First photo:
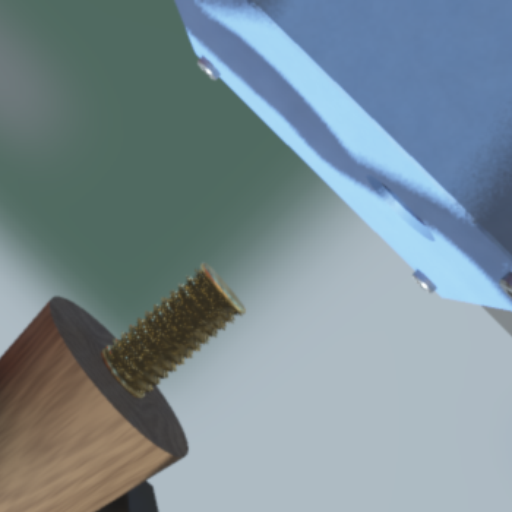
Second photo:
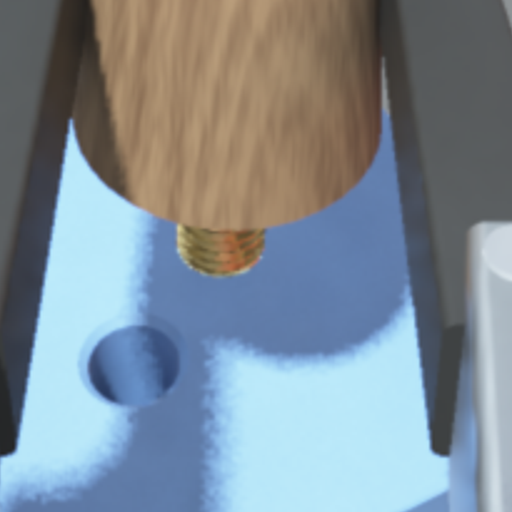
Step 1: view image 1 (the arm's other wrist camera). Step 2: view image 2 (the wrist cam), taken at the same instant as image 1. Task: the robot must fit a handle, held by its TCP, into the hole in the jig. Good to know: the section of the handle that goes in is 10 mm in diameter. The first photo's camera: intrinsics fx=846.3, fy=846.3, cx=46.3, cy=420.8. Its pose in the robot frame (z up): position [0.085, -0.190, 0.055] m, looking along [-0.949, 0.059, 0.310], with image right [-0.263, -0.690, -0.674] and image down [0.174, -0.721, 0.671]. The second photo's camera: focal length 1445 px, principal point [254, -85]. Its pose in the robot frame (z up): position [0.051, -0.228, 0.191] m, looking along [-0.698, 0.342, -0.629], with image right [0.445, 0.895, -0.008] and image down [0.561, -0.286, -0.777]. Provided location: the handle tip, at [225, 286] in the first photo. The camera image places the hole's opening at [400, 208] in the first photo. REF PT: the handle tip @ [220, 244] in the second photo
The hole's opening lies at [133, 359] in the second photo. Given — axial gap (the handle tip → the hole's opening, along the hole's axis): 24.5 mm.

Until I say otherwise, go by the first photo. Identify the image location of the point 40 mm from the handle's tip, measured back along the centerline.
[30, 451]

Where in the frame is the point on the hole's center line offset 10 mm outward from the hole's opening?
[345, 259]

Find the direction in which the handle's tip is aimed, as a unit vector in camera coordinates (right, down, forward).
[0.72, -0.61, -0.33]

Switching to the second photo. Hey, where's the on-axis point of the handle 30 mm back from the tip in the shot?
[231, 41]

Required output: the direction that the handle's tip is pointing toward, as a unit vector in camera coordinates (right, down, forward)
[-0.05, 0.80, 0.59]

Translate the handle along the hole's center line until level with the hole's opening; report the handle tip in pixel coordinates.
[225, 372]

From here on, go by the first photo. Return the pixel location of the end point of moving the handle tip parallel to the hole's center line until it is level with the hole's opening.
[358, 157]

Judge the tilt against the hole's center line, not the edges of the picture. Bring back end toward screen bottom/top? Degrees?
Toward screen bottom, 4°

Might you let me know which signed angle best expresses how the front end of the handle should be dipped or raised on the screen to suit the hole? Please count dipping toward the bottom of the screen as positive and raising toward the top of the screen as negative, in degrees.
-4°

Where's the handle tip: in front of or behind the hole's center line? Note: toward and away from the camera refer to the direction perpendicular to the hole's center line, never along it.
In front

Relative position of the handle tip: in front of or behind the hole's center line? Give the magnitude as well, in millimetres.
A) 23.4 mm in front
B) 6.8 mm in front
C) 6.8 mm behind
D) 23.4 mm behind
B

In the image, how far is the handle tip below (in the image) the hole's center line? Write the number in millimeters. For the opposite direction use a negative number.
-9.2

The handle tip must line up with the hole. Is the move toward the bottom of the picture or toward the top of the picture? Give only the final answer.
Down

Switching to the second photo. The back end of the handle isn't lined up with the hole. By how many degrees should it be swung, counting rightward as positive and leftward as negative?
-4°

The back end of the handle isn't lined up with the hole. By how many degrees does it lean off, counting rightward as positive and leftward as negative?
+4°

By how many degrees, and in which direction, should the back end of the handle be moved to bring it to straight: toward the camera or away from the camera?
2°, toward the camera

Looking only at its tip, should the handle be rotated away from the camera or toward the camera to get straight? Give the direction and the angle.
Away from the camera, 2°
